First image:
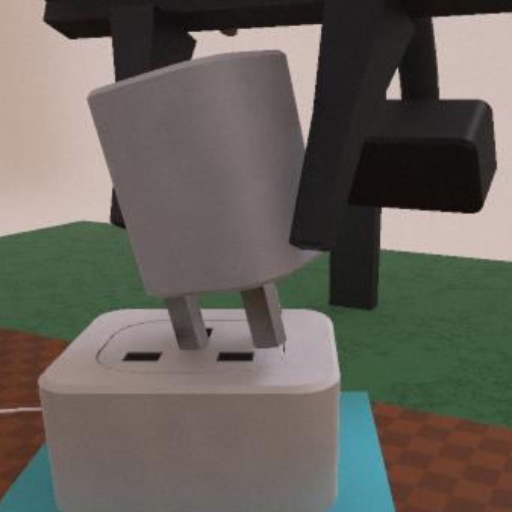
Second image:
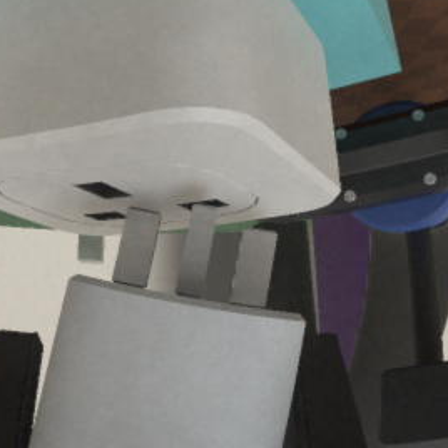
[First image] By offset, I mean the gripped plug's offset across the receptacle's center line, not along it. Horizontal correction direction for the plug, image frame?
left
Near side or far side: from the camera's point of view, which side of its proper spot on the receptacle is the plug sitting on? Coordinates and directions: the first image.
Near side
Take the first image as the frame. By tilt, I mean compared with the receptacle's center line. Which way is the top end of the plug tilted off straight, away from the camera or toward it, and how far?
Away from the camera, 2 degrees
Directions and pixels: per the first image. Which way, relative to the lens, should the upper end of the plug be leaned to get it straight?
Toward the lens
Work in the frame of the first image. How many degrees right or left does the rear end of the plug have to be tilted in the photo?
12° right.
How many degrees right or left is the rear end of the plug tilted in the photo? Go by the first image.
12° left.
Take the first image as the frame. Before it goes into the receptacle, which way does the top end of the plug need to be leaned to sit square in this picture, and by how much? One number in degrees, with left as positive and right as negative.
-12°
